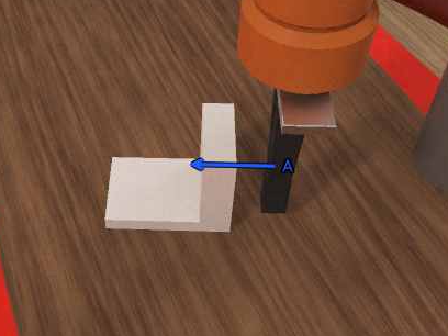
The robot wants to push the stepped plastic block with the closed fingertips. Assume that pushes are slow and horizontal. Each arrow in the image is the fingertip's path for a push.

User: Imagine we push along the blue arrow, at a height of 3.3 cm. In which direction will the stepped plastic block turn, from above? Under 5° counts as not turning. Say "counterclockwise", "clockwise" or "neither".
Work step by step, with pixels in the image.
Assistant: The push goes from (273, 166) to (192, 164).
In the image, it goes mostly left.
The center of mass is at (195, 176). Projected to the push's height, it's at (195, 164).
The push's line passes through the center of mass.
Pushing left, through the center of mass, slides it with almost no turn.
Answer: neither
